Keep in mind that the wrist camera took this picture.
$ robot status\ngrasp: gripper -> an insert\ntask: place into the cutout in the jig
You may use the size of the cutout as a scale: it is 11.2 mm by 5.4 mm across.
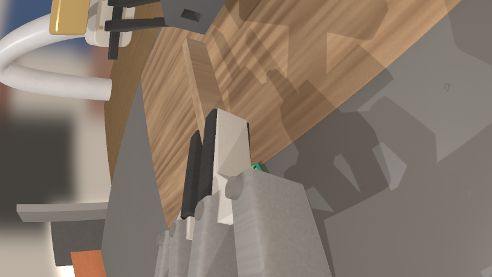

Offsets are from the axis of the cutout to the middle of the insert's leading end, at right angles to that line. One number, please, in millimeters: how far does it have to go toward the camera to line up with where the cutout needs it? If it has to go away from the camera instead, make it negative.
+9 mm
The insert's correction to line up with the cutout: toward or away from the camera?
Toward
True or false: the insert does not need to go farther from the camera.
True
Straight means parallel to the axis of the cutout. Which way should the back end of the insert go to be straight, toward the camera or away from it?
Away from the camera, by 5.4°.
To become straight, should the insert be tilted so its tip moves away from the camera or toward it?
It should be tilted so its tip moves toward the camera.
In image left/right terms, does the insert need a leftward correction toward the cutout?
No
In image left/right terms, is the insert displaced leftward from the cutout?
Yes
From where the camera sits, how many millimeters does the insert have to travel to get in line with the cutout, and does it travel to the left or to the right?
4 mm, to the right
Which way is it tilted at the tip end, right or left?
right
